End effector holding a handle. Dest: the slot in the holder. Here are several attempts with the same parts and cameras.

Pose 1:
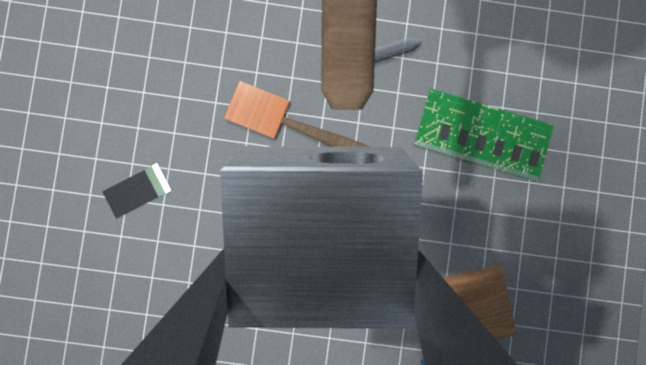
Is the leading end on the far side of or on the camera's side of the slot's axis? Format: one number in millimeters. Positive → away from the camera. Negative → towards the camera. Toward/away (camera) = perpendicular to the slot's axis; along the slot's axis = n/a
2.1

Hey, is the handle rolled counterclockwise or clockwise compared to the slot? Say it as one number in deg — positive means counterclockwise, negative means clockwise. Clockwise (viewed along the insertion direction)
0

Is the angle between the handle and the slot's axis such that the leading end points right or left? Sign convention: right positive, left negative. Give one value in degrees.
0

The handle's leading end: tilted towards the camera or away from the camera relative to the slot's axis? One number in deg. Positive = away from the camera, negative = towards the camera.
0
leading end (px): [346, 108]
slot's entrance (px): [346, 157]
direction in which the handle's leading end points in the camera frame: [-0.01, 0.97, 0.26]
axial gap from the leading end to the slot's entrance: 10.6 mm

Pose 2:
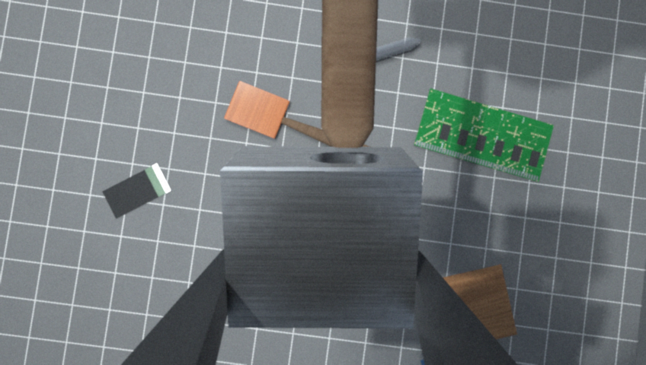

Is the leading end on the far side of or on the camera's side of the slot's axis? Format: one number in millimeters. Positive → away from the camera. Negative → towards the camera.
0.0

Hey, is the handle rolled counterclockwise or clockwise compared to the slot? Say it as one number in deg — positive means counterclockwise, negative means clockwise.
0

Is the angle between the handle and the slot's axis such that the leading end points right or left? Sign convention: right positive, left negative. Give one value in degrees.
0

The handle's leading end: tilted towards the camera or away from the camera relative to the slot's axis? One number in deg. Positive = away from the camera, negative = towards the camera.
0
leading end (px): [347, 146]
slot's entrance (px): [346, 157]
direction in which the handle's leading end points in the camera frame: [-0.01, 0.97, 0.26]
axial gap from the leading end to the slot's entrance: 2.6 mm

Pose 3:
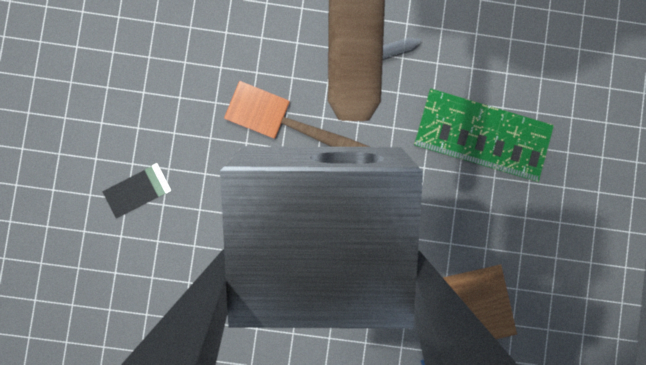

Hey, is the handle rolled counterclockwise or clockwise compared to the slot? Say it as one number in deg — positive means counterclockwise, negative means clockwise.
0

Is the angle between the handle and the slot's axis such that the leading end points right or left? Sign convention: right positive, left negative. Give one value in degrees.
0

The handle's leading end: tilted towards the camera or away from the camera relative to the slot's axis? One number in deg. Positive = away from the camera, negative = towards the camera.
0
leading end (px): [353, 119]
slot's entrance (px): [346, 157]
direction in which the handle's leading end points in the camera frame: [-0.01, 0.97, 0.26]
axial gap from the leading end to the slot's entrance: 8.5 mm

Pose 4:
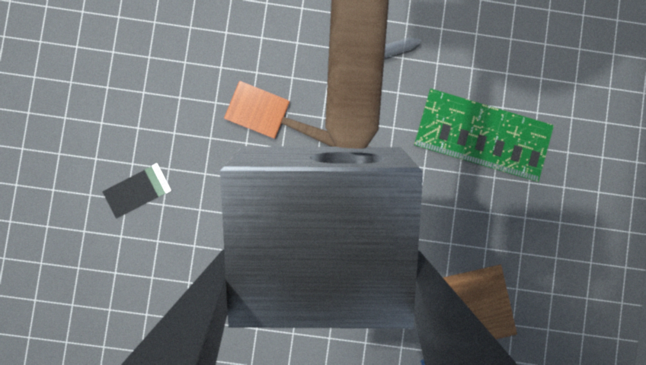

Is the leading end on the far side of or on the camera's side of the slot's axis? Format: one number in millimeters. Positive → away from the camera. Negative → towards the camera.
-2.1

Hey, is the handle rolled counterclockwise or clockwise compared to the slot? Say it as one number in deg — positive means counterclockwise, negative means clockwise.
0

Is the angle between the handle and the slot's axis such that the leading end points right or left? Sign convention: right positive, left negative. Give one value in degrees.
-2
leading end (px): [350, 146]
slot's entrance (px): [346, 157]
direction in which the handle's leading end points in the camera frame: [-0.05, 0.96, 0.26]
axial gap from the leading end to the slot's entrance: 2.9 mm

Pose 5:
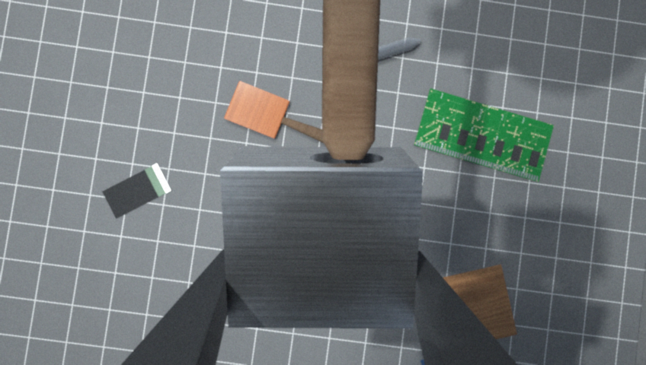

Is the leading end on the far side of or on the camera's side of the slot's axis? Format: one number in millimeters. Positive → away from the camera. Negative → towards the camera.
-2.0

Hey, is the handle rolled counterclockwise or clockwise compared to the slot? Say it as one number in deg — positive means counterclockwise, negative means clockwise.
0

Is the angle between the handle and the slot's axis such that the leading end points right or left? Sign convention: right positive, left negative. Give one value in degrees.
0

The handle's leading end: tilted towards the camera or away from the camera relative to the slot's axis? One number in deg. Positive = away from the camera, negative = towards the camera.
0
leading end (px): [347, 157]
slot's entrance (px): [346, 157]
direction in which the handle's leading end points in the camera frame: [-0.01, 0.97, 0.26]
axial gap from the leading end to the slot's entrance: 0.4 mm

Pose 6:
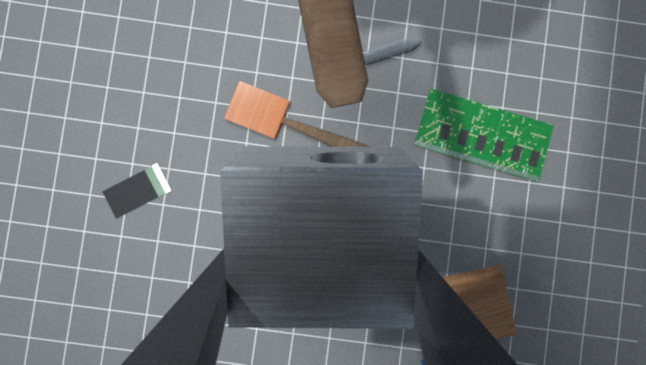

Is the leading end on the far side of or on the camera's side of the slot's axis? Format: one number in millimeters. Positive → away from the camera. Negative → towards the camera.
0.1

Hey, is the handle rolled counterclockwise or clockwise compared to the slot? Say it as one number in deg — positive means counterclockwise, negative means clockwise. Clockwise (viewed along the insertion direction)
13

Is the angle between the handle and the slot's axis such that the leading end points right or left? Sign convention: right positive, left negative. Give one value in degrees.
12

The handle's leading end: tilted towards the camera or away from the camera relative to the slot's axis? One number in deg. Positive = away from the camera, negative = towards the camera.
-9
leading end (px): [346, 104]
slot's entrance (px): [346, 157]
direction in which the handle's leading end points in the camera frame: [0.20, 0.97, 0.10]
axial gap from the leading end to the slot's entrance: 11.7 mm
